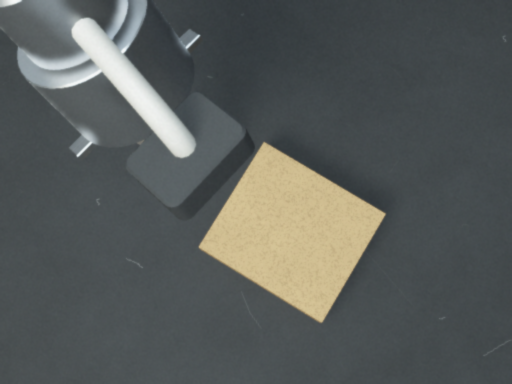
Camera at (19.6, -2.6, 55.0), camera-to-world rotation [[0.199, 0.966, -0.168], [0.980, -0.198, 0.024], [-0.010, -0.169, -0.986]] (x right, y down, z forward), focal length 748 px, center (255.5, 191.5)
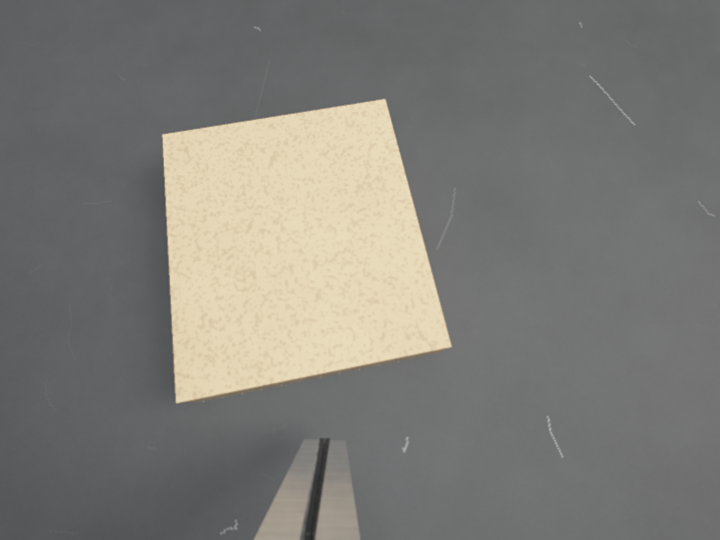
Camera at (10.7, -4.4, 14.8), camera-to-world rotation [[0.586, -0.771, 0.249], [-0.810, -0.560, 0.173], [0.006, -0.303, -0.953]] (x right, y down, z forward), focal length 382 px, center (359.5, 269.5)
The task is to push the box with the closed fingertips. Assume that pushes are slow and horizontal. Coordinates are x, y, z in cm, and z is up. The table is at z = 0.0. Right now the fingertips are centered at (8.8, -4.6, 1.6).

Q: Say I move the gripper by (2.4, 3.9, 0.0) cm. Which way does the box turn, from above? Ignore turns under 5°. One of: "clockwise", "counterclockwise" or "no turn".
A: clockwise
